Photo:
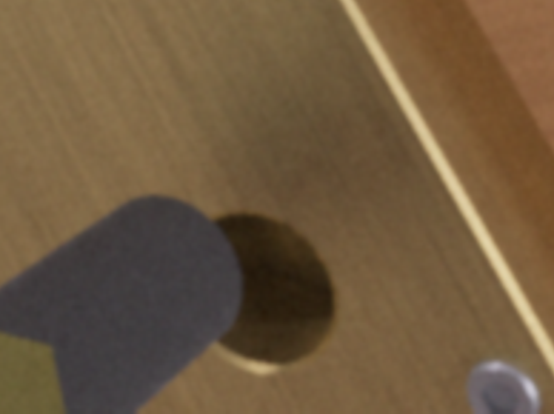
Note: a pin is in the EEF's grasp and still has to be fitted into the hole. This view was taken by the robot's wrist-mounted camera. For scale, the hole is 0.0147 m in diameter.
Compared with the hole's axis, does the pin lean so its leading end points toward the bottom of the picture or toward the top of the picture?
Down
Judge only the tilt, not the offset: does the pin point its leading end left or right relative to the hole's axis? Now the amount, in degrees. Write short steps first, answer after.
Leading end at x=170, y=269
20 mm back along its center line: x=62, y=353
If it were straight, that would be at x=72, y=364
The difference has a component of 11.3 px left
At about 12.2 px/mm, that's 11.3 / 12.2 = 0.9 mm
Its back end leans asin(0.9 / 20) = 3° that way, so its leading end points right
=> Right, 3°
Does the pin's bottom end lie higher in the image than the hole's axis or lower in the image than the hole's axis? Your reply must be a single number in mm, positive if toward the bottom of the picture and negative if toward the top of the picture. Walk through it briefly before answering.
Leading end at x=170, y=269, hole at x=255, y=291
Gap along the axis ≈ 14.9 mm
Pushed straight in, it lands at x=231, y=210
Its miss has a component of 74.8 px toward the top of the picture
Scale that way ≈ 10.15 px/mm
Offset = 74.8 / 10.15 = 7.4 mm
=> -7.4
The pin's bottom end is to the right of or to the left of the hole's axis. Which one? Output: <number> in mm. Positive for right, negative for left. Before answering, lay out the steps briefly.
Leading end at x=170, y=269, hole at x=255, y=291
Gap along the axis ≈ 14.9 mm
Pushed straight in, it lands at x=231, y=210
Its miss has a component of 27.0 px left
Scale that way ≈ 10.59 px/mm
Offset = 27.0 / 10.59 = 2.5 mm
=> -2.5
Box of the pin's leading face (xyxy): [107, 199, 237, 339]
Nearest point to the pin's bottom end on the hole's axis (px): x=196, y=356
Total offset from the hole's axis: 7.8 mm
